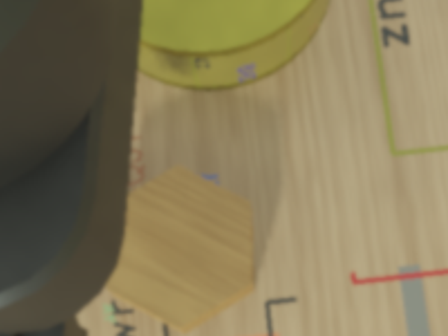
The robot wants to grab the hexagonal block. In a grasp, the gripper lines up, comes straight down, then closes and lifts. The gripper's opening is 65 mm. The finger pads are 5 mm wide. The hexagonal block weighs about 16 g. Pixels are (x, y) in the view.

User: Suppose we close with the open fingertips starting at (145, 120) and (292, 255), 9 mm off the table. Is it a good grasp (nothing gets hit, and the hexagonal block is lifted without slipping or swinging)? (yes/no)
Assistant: no
